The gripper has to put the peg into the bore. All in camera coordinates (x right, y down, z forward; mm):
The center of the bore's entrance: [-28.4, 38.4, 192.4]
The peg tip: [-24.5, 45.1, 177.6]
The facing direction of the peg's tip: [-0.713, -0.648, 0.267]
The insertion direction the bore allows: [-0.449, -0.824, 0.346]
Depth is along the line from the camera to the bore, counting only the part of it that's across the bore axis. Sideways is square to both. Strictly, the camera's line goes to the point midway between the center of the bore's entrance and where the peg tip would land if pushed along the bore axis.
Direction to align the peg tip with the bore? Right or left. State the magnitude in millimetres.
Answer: right, 2.4 mm
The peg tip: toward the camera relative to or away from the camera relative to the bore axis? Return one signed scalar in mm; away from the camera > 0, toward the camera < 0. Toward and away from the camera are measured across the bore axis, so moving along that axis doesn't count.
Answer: -10.9
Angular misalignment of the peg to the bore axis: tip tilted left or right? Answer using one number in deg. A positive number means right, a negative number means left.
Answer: -19
